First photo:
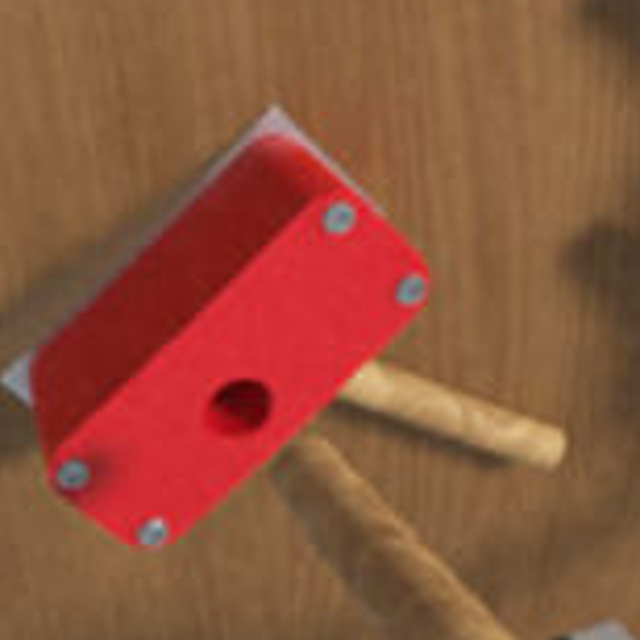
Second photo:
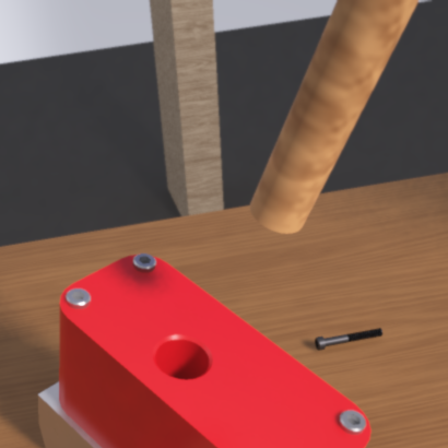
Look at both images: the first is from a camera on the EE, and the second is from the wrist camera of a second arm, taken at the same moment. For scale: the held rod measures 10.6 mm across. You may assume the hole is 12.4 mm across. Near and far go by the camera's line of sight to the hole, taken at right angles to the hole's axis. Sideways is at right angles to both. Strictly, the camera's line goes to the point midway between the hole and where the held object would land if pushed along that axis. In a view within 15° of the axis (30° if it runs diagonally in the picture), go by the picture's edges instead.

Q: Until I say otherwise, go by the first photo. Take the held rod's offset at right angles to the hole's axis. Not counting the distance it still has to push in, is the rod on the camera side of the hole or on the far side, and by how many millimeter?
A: On the camera side, 11.6 mm.
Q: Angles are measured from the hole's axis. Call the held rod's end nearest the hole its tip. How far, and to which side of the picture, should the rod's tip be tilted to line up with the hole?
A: 5° to the right
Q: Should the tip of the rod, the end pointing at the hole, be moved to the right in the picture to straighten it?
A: Yes
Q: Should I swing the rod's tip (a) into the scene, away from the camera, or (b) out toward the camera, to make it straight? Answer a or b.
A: b
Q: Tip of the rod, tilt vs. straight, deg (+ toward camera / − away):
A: -5°
